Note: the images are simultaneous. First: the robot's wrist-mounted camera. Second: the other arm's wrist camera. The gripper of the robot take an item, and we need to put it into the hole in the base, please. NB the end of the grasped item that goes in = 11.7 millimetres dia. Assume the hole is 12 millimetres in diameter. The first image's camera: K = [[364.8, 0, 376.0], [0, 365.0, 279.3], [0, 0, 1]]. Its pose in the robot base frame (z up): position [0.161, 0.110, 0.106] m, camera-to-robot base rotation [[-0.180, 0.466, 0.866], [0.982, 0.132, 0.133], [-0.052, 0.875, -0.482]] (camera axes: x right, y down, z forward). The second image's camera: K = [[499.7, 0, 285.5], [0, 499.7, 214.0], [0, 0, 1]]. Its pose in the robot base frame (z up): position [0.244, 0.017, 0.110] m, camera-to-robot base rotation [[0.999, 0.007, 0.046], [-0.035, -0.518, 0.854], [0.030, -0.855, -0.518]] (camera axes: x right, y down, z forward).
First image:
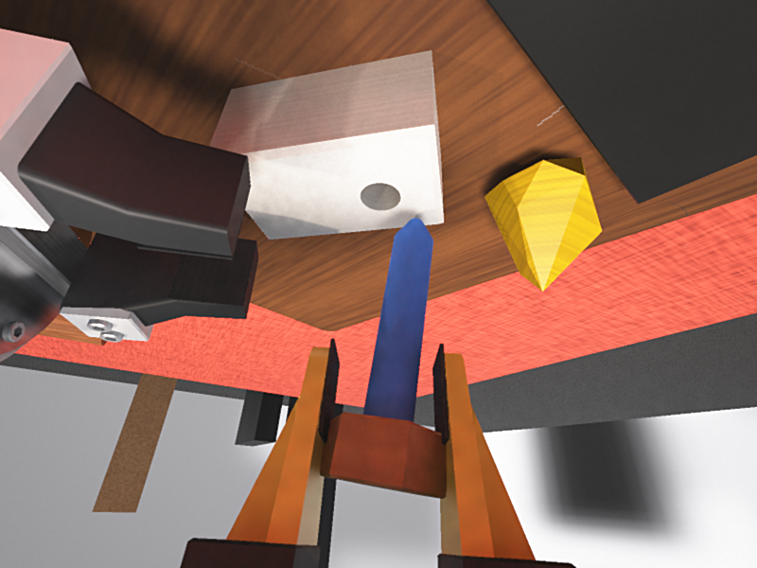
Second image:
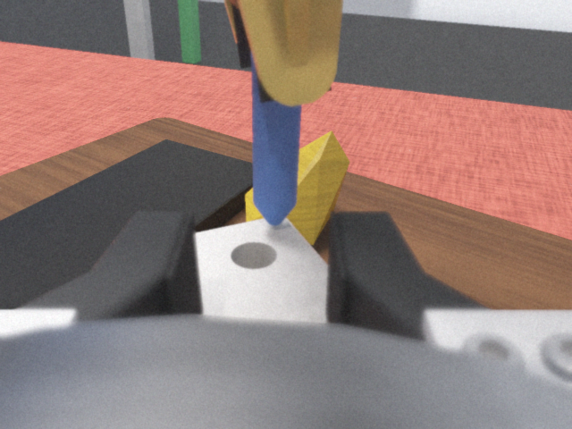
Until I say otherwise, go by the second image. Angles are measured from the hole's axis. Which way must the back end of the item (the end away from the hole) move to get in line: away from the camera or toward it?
Away from the camera

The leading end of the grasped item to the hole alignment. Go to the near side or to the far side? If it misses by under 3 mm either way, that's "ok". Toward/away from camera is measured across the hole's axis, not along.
Near side
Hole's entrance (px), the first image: (380, 197)
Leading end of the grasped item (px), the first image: (416, 222)
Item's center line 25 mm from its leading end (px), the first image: (406, 293)
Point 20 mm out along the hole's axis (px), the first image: (376, 255)
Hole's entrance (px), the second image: (253, 255)
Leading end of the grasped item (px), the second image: (274, 221)
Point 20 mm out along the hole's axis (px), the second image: (253, 186)
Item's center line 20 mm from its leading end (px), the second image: (275, 159)
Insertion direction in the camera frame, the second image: [-0.03, 0.86, 0.52]
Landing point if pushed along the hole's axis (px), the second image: (274, 229)
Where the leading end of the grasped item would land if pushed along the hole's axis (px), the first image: (416, 215)
